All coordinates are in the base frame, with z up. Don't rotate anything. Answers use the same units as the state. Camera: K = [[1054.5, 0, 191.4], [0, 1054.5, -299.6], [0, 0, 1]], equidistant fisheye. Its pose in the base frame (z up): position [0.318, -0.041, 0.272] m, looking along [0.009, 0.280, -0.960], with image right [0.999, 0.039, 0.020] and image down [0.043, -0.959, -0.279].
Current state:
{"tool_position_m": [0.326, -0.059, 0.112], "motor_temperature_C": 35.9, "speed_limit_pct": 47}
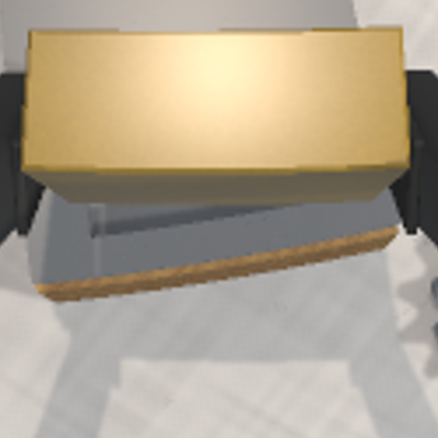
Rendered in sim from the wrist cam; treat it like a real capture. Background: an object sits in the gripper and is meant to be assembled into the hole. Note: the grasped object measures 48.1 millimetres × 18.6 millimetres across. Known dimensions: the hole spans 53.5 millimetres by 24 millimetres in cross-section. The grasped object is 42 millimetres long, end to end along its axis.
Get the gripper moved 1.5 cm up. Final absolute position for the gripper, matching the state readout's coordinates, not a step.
[0.326, -0.059, 0.127]
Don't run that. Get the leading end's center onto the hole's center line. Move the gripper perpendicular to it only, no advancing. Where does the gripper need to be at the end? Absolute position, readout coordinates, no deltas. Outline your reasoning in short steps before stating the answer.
Now at [0.326, -0.059, 0.112]
Move by [-0.001, 0.002, -0.001]
x: 0.326 - 0.001 = 0.325
y: -0.059 + 0.002 = -0.057
z: 0.112 - 0.001 = 0.111
So: [0.325, -0.057, 0.111]
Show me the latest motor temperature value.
35.9 C
